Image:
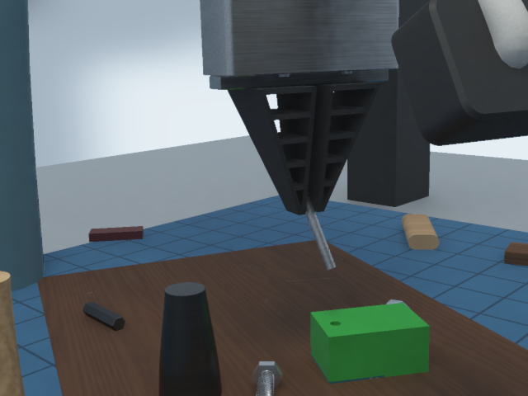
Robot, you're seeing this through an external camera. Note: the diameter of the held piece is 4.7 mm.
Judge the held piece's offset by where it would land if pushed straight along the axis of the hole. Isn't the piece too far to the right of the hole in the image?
No
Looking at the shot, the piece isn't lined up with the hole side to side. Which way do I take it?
Right
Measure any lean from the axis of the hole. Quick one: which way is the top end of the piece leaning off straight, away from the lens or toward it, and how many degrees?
Away from the lens, 15°
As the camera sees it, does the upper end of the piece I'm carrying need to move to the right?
Yes
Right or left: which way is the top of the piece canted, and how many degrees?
Left, 21 degrees
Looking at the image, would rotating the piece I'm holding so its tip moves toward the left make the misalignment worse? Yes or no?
No
